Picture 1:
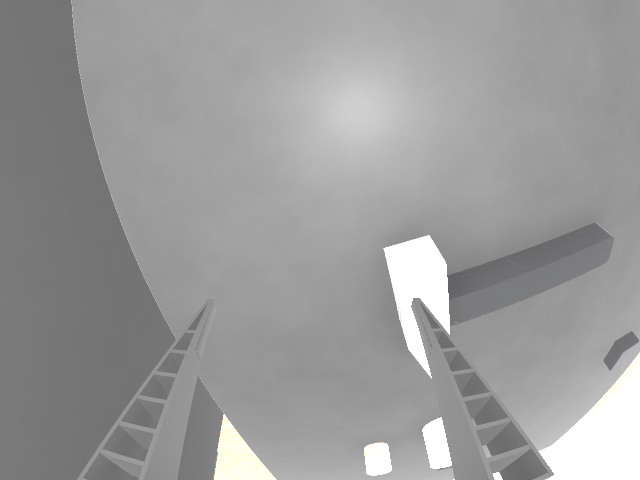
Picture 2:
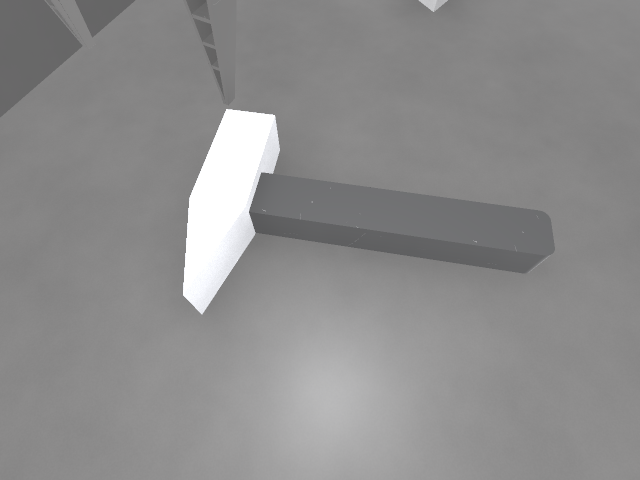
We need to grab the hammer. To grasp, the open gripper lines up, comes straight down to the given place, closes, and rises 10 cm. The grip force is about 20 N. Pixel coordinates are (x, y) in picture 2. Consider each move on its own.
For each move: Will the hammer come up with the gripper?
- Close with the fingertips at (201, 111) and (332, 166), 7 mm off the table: No.
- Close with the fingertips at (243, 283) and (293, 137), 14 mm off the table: Yes.
